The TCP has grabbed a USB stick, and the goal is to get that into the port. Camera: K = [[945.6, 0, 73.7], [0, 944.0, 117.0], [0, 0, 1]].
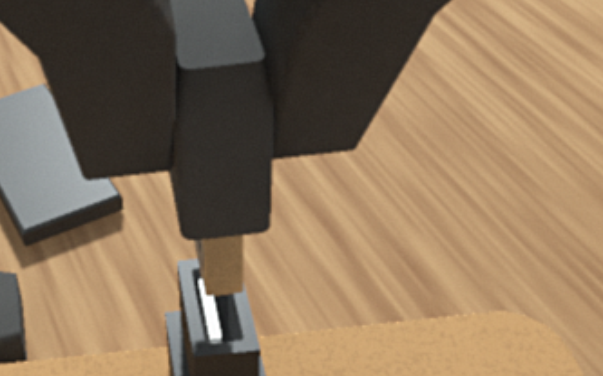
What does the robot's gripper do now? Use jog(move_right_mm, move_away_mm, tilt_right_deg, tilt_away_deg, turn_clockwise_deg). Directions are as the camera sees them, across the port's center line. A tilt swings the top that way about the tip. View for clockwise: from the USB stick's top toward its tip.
jog(0.0, 0.1, 0, 0, 0)
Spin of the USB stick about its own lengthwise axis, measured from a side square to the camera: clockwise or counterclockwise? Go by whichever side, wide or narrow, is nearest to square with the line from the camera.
counterclockwise
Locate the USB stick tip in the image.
(216, 257)
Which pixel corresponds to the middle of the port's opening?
(216, 303)
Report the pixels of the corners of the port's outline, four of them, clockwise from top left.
(190, 268), (227, 264), (244, 340), (205, 344)
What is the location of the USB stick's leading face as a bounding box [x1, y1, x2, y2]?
[190, 220, 243, 298]
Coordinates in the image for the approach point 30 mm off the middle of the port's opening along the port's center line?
(213, 124)
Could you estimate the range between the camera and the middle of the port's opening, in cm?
12.5 cm
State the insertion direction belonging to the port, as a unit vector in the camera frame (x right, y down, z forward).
[0.11, 0.77, 0.63]
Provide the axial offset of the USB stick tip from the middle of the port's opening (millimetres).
9 mm
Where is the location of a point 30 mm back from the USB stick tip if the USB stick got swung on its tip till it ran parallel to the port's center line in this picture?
(212, 60)
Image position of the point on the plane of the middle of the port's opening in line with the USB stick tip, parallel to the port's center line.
(216, 303)
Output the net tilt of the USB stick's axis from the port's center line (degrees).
0.1°
